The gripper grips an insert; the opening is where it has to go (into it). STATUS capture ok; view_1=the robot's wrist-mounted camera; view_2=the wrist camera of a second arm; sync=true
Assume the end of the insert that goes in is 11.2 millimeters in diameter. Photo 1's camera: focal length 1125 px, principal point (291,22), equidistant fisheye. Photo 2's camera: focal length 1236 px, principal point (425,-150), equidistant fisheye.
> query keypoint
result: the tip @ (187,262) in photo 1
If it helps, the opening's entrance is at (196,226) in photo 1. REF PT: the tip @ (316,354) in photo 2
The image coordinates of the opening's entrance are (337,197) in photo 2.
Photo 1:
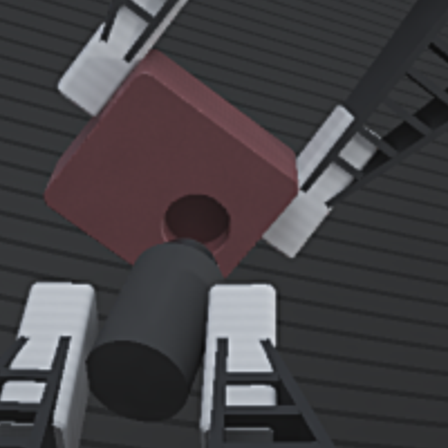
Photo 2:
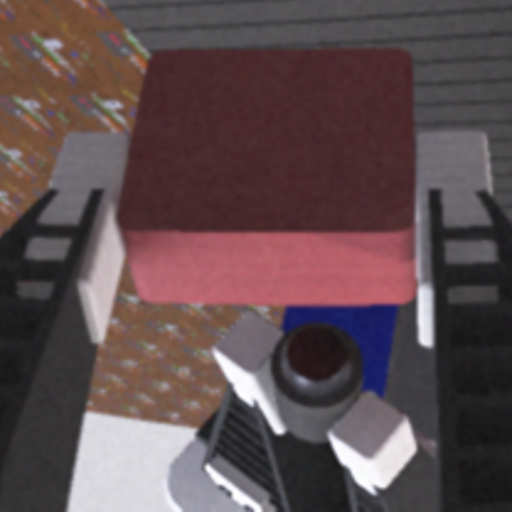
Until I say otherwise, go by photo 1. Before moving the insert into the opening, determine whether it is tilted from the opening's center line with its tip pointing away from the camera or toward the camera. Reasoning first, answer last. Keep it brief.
Tip at (187,262)
20 mm back along its center line: (154,339)
If it were straight, that would be at (181,323)
The difference has a component of 21.5 px away from the camera
At about 5.9 px/mm, that's 21.5 / 5.9 = 3.6 mm
Its tail end leans asin(3.6 / 20) = 10° that way, so its tip points toward the camera
Final answer: Toward
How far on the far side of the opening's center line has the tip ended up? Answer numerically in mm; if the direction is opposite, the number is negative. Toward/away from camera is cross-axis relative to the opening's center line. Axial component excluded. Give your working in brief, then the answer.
Photo 1: tip at (187,262), opening at (196,226)
Photo 2: tip at (316,354), opening at (337,197)
Let g be the gap along the axis, d the offset away from photo 1's camera, and s the offset to the right in photo 1
s ≈ -0.8 mm
In photo 1 it looks 5.8 mm out along the axis: 0.42 g + 0.91 d = 5.8
In photo 2 it looks 25.1 mm out along the axis: 0.64 g - 0.61 d + 0.46 s = 25.1
Solving: g = 31.9 mm, d = -8.3 mm
Final answer: -8.3
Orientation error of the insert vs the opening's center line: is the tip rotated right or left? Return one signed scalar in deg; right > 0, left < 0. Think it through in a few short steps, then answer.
Tip at (187,262)
20 mm back along its center line: (154,339)
If it were straight, that would be at (181,323)
The difference has a component of 25.8 px left
At about 6.9 px/mm, that's 25.8 / 6.9 = 3.7 mm
Its tail end leans asin(3.7 / 20) = 11° that way, so its tip points right
Final answer: 11
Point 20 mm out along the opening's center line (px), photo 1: (191,274)
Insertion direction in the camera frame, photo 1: [-0.04, -0.24, 0.97]
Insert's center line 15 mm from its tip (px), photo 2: (317,380)
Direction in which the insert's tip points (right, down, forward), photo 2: [0.06, -0.66, -0.75]
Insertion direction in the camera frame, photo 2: [-0.01, -0.83, -0.56]
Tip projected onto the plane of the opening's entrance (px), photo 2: (300,233)
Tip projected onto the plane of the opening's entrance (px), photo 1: (196,186)
